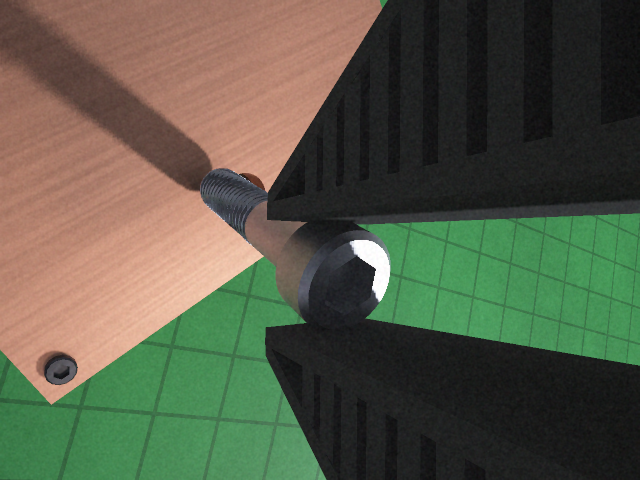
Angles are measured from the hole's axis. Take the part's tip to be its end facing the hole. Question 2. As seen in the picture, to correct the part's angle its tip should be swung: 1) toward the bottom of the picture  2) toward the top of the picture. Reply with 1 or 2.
1
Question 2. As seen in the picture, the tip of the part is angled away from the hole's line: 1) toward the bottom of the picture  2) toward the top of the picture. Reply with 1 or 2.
2
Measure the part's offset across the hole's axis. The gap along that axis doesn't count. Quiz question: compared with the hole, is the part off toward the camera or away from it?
Toward it
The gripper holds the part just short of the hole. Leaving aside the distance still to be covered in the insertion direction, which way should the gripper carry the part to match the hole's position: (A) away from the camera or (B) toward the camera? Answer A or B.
A
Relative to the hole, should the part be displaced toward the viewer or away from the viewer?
Away from the viewer
